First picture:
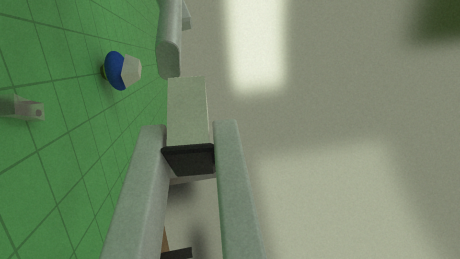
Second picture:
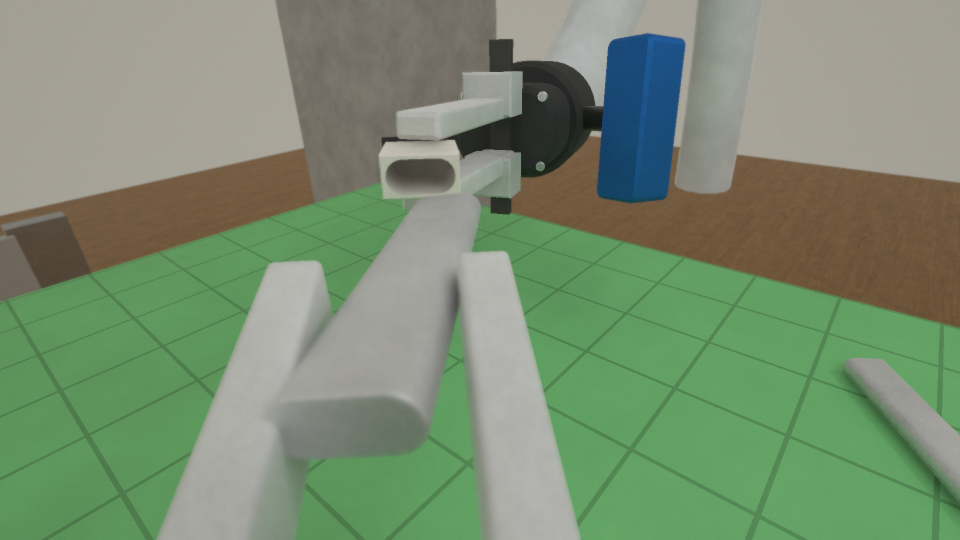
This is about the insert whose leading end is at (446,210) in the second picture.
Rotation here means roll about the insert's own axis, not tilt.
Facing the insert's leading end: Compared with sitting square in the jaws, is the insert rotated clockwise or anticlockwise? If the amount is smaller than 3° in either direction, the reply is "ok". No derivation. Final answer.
Clockwise

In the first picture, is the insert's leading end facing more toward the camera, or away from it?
Toward

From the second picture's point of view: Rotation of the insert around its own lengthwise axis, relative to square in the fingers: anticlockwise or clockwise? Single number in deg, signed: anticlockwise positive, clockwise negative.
6
